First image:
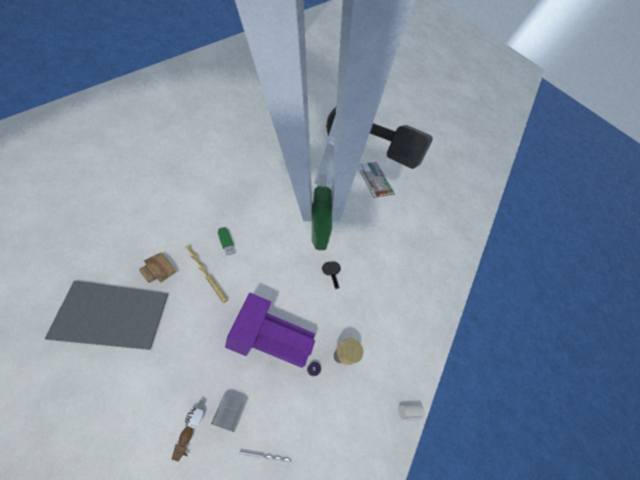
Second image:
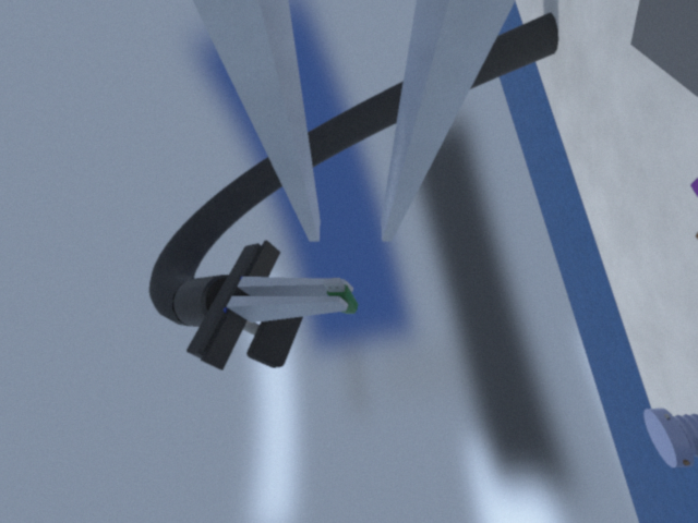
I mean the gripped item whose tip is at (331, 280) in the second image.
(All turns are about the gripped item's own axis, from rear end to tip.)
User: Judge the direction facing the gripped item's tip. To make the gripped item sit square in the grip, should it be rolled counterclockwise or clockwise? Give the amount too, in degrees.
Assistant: clockwise, 7°

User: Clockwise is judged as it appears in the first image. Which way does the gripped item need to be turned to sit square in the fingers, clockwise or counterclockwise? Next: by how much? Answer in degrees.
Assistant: counterclockwise, 7°

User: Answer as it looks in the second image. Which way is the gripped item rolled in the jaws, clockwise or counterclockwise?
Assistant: counterclockwise

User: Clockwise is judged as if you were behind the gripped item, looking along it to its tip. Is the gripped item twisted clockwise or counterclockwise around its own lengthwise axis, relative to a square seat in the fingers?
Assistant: clockwise

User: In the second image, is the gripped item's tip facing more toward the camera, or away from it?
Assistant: toward
